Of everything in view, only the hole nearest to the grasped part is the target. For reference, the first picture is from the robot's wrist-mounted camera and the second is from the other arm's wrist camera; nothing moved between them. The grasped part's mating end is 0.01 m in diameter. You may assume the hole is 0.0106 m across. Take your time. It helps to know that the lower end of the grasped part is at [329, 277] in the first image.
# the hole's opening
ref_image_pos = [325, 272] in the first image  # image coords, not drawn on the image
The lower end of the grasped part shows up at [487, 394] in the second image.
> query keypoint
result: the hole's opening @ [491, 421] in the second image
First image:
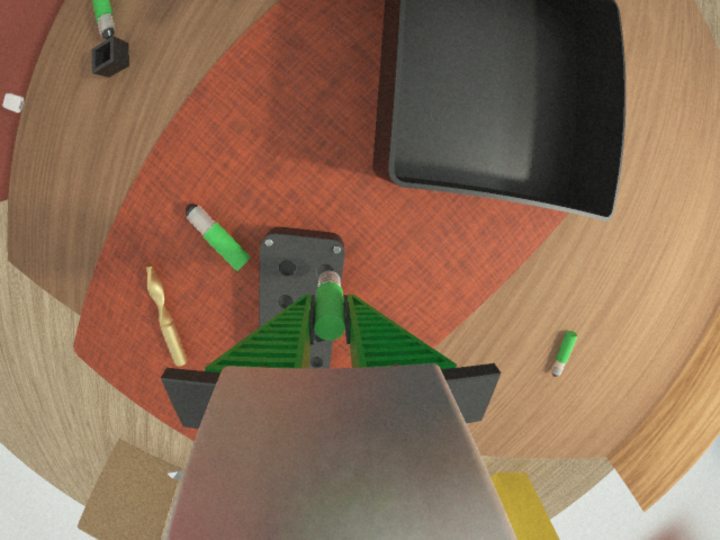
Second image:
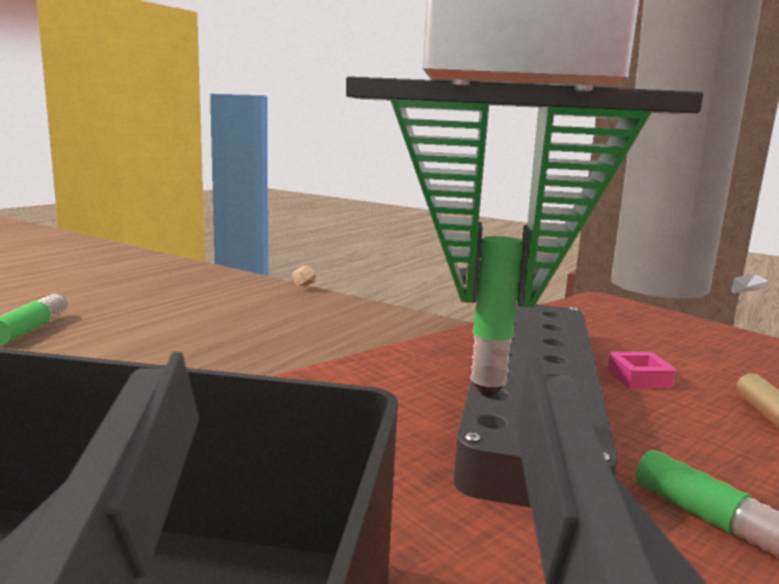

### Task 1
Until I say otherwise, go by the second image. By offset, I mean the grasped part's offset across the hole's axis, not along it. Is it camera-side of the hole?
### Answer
Yes.

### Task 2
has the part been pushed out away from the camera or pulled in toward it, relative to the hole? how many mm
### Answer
pulled in toward the camera, 1.6 mm
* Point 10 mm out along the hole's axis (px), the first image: [325, 278]
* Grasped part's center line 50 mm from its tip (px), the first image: [329, 322]
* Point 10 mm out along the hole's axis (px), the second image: [494, 395]
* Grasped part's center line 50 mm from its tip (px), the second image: [500, 253]
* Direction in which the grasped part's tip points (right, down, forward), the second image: [-0.05, 0.96, 0.27]
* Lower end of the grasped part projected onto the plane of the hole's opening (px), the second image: [484, 422]
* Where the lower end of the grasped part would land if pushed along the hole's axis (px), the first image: [329, 270]
